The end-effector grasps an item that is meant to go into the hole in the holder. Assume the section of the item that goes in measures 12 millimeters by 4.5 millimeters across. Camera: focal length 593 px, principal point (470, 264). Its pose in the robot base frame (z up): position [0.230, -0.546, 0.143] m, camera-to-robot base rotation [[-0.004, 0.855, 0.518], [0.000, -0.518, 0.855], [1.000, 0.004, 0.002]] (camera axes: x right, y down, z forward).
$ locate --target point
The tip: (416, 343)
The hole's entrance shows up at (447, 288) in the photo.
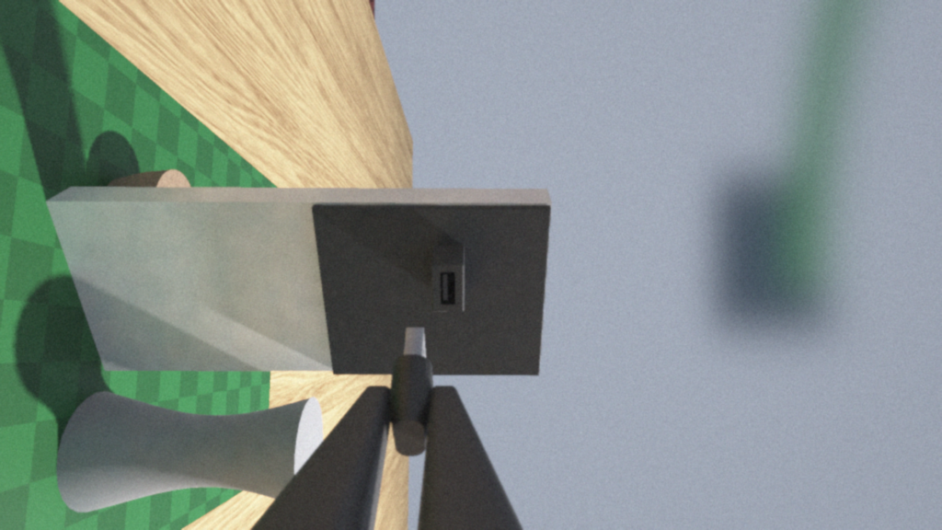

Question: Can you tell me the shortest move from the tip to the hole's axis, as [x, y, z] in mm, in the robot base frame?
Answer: [7.3, -0.5, 6.7]

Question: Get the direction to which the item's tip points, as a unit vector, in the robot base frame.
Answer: [-0.11, 0.99, -0.02]

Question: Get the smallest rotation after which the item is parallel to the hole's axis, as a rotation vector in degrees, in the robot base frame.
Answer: [1, 0, -10]

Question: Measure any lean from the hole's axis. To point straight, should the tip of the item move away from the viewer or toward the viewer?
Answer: away

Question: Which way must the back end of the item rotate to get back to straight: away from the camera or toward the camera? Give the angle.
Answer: Toward the camera, 10.0°

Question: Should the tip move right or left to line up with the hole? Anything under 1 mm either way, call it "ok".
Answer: Right

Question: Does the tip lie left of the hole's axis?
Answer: Yes

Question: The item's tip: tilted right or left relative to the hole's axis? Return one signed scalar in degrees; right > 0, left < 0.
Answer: -2.3

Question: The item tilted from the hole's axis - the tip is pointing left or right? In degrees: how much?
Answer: Left, 2.3 degrees

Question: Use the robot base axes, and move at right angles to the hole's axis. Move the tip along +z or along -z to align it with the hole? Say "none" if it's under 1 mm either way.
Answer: +z

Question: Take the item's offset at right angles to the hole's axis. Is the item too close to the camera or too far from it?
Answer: Too close

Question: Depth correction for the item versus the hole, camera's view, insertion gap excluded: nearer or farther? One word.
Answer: farther
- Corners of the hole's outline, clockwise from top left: (439, 272), (455, 272), (455, 304), (440, 304)
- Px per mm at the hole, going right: 3.0
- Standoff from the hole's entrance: 41.8 mm
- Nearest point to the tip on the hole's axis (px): (442, 366)
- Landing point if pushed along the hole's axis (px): (426, 268)
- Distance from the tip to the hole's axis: 9.9 mm
